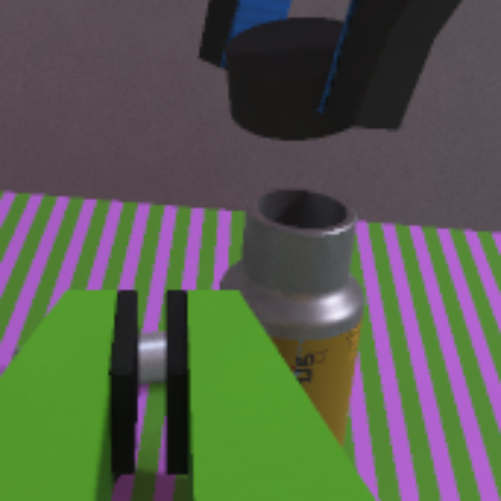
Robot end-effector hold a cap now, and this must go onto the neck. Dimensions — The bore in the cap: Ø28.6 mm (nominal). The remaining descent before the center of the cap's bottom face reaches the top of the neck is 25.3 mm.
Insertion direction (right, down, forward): [-0.06, 0.90, 0.44]
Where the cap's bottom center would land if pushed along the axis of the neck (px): x=288, y=205
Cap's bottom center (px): x=300, y=106
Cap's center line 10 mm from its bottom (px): x=298, y=67
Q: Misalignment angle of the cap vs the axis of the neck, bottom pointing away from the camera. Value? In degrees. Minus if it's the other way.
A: +8
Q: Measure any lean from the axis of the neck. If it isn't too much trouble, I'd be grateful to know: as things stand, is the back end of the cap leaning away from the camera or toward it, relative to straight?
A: Toward
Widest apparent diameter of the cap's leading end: 140 px
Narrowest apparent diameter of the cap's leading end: 64 px
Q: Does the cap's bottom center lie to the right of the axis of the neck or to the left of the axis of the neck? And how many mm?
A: Left, 3.2 mm
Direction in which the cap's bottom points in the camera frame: [0.10, 0.83, 0.54]
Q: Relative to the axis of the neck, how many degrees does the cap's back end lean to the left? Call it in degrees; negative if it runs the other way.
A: +8
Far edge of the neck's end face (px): x=304, y=187
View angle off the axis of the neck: 66°
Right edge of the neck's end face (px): x=355, y=214
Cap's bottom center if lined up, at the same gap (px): x=313, y=109
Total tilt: 12°
